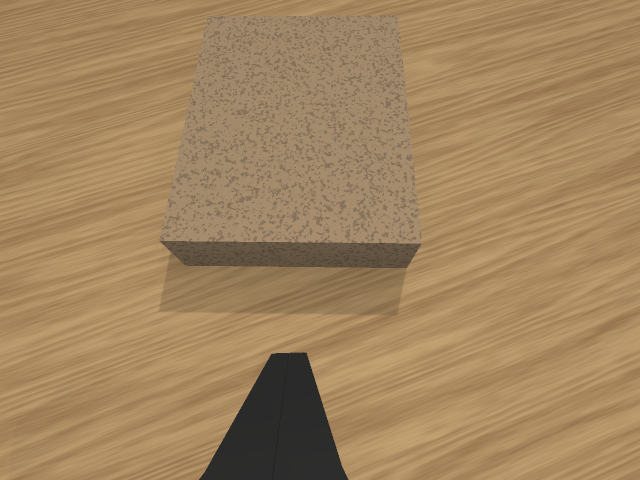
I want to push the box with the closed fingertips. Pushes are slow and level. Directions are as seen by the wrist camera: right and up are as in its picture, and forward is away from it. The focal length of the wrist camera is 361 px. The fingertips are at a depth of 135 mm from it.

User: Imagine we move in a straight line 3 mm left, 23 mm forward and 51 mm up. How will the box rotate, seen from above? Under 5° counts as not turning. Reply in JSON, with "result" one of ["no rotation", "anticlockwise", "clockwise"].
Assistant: {"result": "no rotation"}

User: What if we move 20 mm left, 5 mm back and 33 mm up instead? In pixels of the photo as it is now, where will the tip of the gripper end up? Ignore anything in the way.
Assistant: (231, 273)
